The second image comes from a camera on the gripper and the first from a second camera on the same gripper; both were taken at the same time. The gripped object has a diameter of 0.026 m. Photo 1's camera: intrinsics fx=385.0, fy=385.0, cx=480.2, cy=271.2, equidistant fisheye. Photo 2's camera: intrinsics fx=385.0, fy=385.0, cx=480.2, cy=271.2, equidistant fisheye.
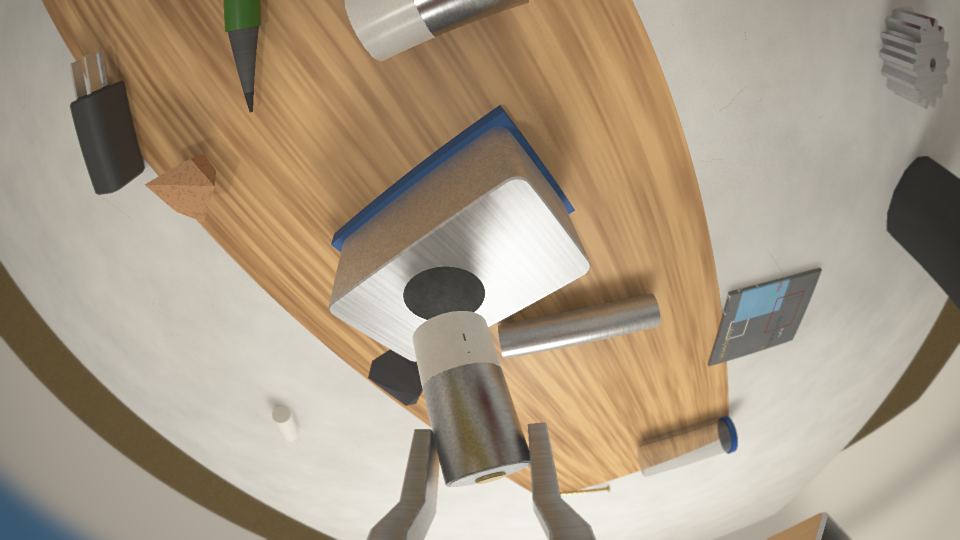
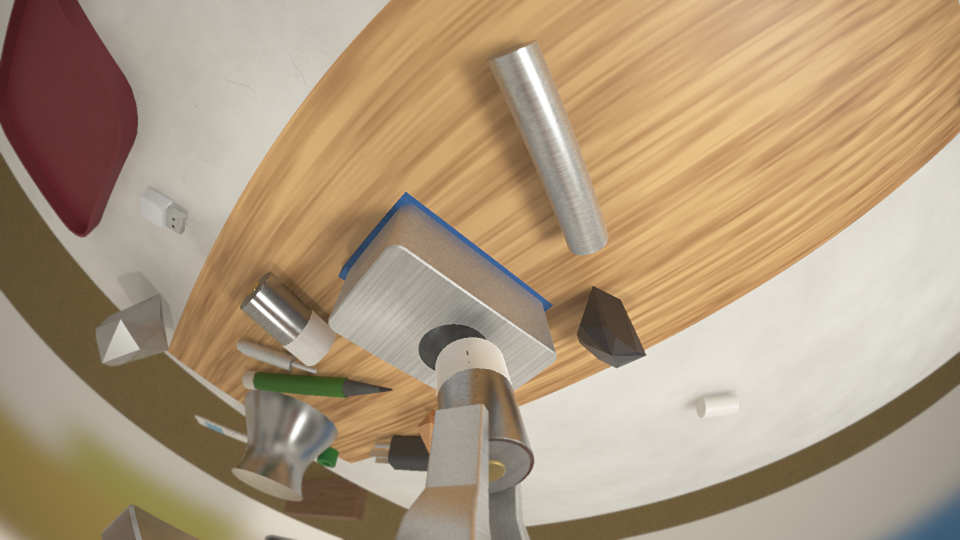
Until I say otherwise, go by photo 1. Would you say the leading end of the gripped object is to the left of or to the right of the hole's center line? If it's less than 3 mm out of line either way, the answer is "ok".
ok
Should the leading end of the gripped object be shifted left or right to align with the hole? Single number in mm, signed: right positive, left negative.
-1
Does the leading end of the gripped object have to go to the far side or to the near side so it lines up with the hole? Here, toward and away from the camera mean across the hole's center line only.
Near side
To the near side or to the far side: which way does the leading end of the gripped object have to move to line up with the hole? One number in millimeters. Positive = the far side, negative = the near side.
-7
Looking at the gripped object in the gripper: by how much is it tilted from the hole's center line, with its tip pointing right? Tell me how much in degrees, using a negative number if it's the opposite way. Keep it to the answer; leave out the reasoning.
-9.5
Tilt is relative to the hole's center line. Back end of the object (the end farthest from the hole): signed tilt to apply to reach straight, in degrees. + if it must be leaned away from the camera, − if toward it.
-6.3°
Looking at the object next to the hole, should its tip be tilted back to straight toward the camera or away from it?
Its tip should be tilted back away from the camera.
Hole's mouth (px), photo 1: (444, 296)
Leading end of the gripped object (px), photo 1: (449, 332)
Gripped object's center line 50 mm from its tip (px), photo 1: (490, 475)
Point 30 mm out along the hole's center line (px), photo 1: (448, 371)
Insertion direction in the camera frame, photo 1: [-0.10, -0.70, 0.71]
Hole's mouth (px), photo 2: (453, 351)
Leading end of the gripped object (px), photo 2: (470, 366)
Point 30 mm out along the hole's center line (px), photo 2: (453, 410)
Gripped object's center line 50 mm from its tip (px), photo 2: (488, 469)
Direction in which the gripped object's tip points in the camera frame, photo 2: [-0.12, -0.37, 0.92]
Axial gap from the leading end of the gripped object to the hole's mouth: 11 mm
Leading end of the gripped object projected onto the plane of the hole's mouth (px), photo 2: (469, 346)
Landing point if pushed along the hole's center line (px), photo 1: (448, 308)
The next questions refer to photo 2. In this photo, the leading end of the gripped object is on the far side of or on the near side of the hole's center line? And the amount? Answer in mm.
Near side, 2 mm
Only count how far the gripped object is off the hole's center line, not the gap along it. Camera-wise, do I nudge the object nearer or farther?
farther
